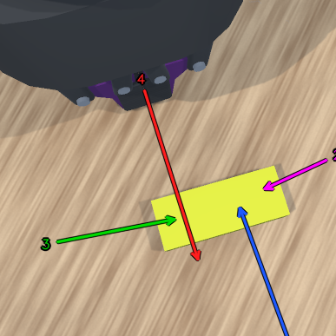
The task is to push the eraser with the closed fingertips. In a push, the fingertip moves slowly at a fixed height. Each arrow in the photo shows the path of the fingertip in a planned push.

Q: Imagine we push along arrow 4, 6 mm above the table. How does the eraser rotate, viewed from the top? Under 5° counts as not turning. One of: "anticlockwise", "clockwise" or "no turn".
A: anticlockwise

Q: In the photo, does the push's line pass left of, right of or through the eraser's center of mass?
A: Left of it

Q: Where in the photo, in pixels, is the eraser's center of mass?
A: (219, 209)

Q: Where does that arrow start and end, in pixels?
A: From (144, 90) to (197, 259)
